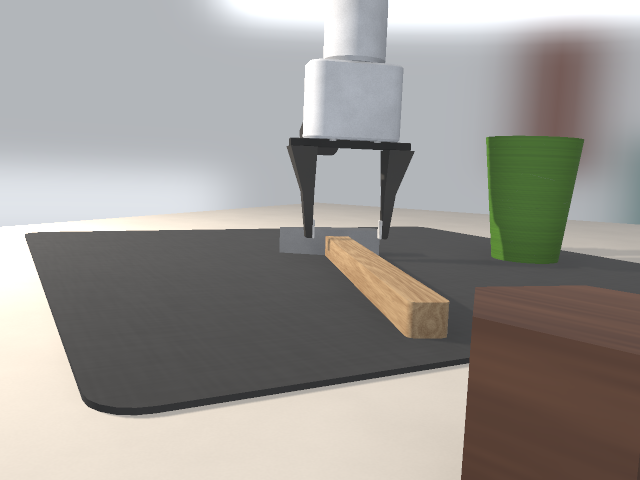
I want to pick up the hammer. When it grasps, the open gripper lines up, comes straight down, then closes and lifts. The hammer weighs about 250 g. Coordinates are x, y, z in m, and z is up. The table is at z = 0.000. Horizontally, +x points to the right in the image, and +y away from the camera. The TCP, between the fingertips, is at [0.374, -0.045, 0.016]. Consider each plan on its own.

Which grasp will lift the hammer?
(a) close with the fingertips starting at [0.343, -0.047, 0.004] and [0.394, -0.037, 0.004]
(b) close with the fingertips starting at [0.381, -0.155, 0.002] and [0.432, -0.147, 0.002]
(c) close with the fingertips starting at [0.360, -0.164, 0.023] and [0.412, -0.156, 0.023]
(a)

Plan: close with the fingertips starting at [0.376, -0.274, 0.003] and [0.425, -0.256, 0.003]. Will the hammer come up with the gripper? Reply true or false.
false

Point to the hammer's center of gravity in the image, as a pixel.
[341, 244]

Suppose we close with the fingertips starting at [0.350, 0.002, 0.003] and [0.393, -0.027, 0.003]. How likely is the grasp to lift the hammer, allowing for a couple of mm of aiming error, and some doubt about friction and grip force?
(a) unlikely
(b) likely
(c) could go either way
a

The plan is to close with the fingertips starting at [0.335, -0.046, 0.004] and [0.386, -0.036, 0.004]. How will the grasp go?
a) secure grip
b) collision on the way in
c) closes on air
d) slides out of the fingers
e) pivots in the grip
a

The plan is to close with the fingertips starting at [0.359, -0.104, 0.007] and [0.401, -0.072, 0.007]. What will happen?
It swings in the fingers, since they grip too far from its center of mass.

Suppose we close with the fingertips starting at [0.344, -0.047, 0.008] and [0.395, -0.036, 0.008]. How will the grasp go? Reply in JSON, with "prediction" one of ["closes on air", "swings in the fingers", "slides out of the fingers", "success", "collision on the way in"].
{"prediction": "success"}

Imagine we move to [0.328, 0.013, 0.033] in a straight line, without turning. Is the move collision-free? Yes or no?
No

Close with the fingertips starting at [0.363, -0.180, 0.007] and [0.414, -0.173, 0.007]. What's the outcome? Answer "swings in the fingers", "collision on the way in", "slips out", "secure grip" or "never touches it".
swings in the fingers
